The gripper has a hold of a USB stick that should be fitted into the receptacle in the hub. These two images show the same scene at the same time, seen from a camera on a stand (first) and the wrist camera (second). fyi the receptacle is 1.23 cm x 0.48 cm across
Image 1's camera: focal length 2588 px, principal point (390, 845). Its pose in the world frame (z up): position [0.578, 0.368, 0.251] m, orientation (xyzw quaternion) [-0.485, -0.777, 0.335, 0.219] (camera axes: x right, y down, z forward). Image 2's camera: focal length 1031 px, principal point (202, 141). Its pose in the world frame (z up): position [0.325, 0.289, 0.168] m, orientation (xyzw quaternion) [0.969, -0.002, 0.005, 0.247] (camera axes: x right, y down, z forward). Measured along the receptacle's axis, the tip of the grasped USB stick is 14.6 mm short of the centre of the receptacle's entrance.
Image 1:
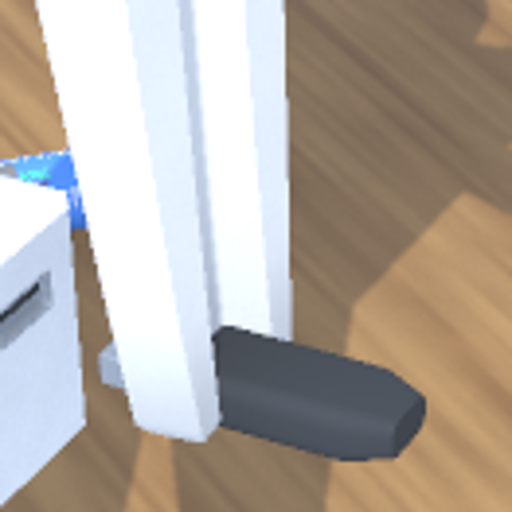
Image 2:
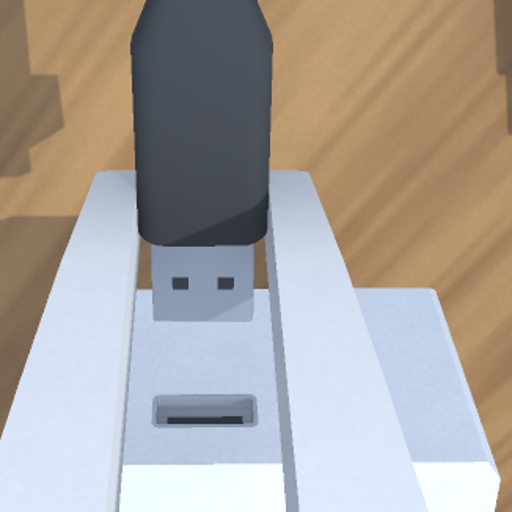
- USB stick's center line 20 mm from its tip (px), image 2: (202, 168)
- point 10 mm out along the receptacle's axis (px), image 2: (204, 349)
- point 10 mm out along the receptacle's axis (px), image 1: (90, 328)
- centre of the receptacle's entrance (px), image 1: (25, 310)
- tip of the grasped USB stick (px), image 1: (122, 346)
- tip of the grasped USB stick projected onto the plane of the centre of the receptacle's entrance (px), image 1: (26, 320)
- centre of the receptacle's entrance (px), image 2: (204, 410)
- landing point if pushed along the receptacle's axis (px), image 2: (203, 401)
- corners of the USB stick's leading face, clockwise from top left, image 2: (154, 299), (251, 299), (253, 322), (153, 322)
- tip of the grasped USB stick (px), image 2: (203, 310)
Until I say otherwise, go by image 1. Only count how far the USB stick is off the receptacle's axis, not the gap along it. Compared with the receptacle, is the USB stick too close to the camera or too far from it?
Too far
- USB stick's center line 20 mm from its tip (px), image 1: (257, 384)
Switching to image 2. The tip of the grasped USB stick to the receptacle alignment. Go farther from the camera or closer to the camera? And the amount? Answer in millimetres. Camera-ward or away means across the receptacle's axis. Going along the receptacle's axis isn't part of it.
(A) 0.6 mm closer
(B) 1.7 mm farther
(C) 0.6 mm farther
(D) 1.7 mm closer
D
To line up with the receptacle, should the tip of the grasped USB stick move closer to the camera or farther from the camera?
closer
